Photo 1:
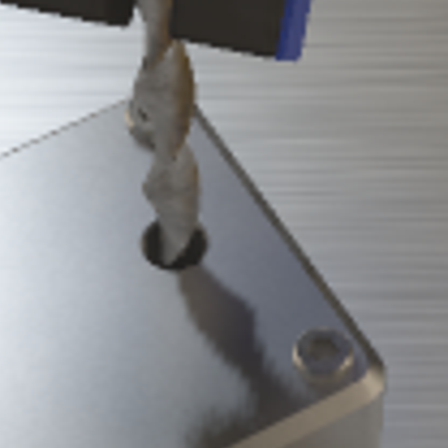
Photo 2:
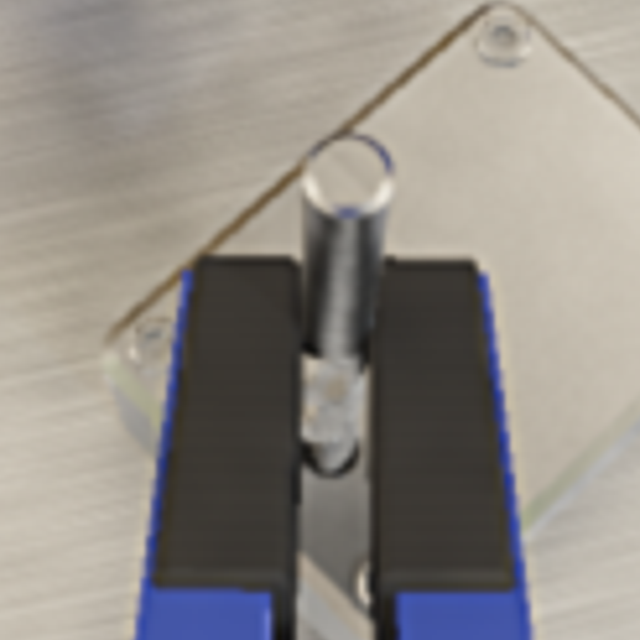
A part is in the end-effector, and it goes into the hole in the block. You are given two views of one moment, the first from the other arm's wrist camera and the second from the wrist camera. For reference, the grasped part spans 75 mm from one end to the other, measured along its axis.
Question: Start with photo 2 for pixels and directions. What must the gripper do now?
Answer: It's lined up and straight, so guide it straight in.
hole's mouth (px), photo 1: [174, 242]
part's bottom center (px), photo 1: [175, 242]
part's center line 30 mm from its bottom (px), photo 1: [159, 34]
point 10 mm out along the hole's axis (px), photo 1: [169, 179]
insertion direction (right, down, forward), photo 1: [-0.04, 0.51, 0.86]
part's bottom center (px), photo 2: [327, 445]
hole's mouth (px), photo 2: [328, 446]
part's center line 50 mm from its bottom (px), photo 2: [339, 293]
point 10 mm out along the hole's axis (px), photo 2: [330, 422]
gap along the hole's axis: 0.2 mm
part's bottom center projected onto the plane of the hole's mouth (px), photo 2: [327, 445]
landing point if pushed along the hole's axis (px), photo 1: [175, 243]
